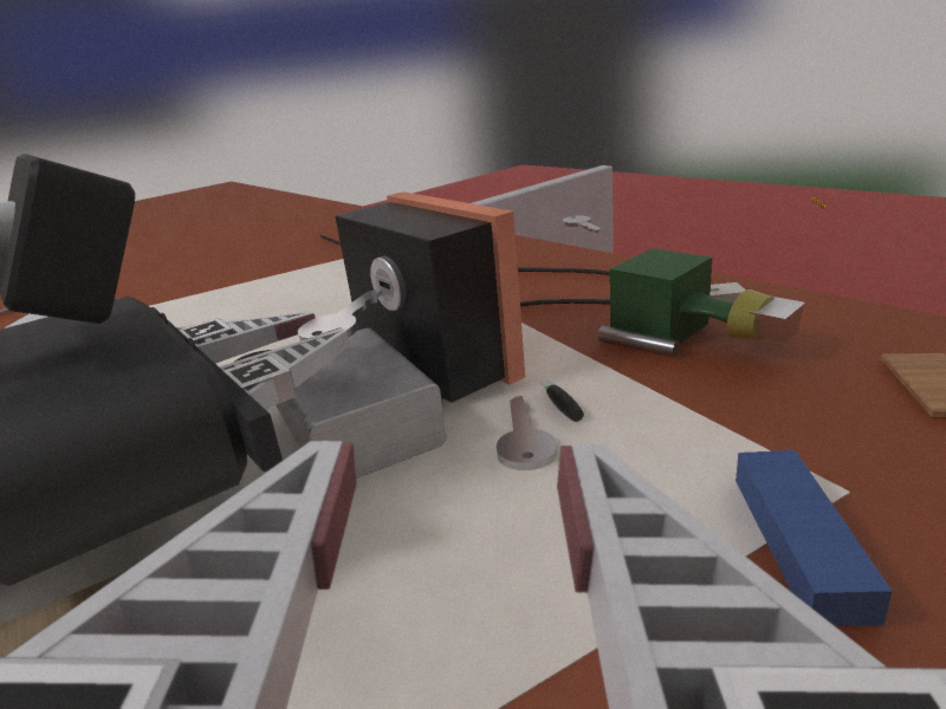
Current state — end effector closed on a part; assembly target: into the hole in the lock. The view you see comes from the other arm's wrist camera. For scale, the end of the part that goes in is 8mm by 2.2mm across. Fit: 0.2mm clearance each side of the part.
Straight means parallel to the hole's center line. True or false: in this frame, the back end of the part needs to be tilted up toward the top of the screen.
True
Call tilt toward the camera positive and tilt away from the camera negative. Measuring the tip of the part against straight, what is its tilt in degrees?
-24.4°
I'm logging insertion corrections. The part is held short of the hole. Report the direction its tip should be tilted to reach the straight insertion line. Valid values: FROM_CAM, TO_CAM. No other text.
TO_CAM
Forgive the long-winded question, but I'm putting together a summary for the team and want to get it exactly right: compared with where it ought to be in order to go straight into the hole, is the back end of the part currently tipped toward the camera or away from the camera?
Toward
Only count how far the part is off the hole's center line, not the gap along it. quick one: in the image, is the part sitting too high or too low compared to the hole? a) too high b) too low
b
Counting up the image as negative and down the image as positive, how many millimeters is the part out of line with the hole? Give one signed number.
+2.0 mm
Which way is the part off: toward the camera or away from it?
Away from the camera, 5.0 mm.
